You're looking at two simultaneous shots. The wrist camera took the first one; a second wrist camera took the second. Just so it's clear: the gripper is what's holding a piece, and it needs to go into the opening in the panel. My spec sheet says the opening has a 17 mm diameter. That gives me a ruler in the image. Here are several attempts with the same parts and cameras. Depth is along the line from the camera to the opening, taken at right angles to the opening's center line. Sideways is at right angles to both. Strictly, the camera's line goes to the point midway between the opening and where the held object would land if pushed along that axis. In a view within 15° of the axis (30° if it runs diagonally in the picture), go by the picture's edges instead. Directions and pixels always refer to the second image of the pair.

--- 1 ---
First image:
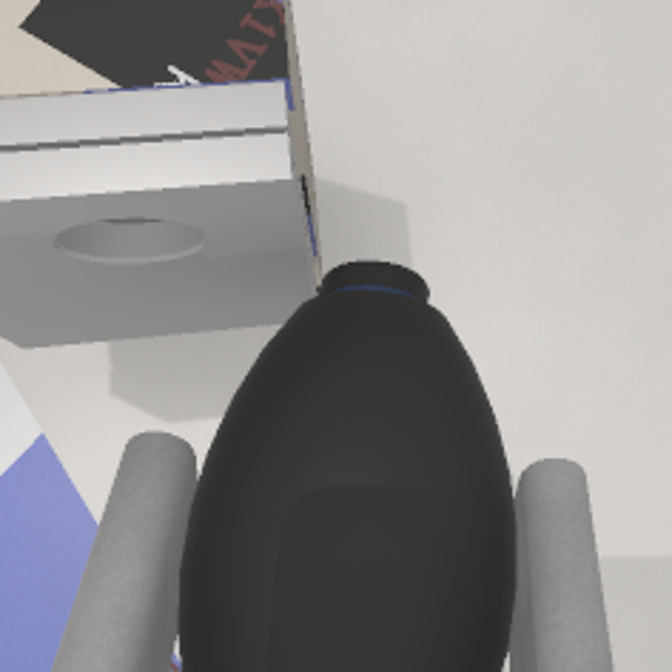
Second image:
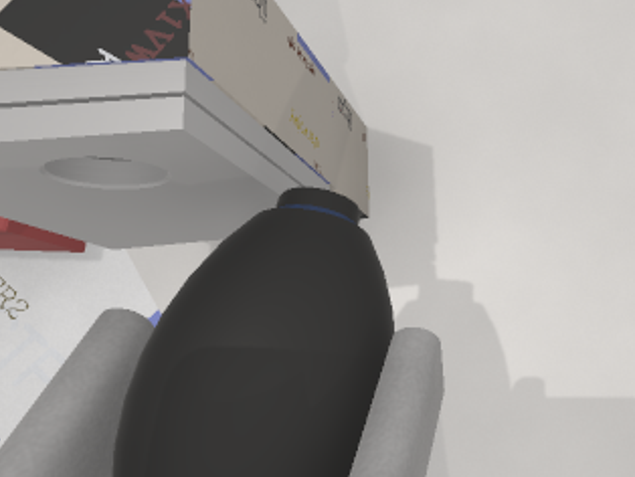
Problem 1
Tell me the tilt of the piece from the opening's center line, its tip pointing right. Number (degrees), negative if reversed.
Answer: 14
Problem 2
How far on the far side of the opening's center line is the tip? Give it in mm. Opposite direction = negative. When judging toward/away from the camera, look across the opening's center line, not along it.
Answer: 3.7

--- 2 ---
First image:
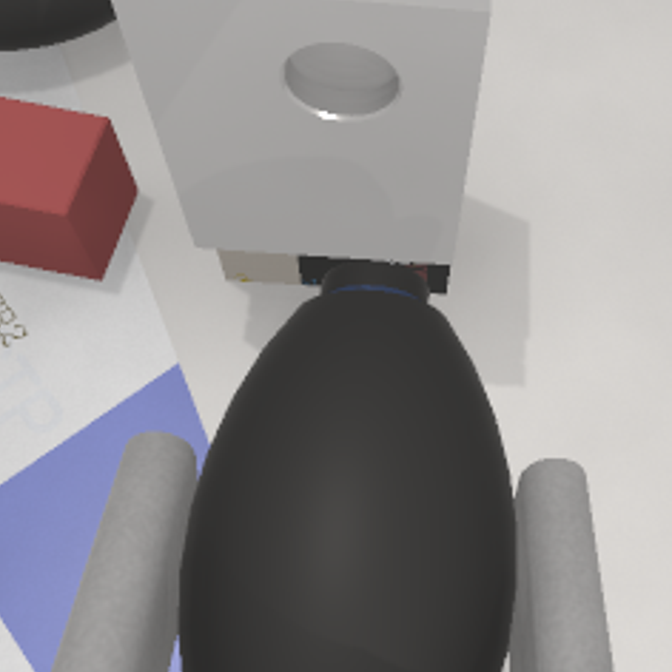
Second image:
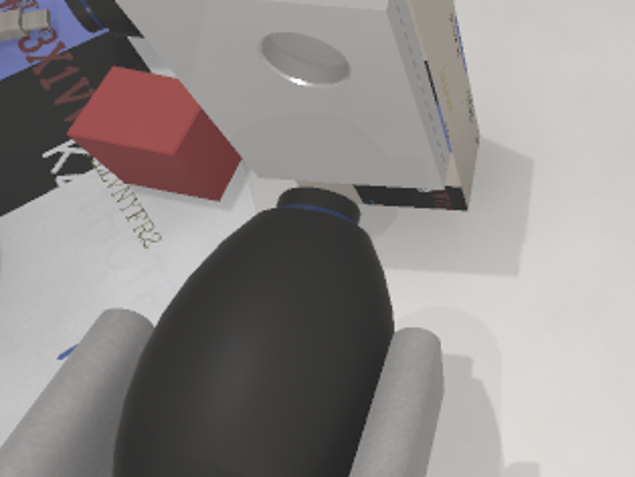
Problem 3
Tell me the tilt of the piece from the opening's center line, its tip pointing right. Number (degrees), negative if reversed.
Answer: 0
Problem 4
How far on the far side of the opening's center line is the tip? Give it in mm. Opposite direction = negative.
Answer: 5.0
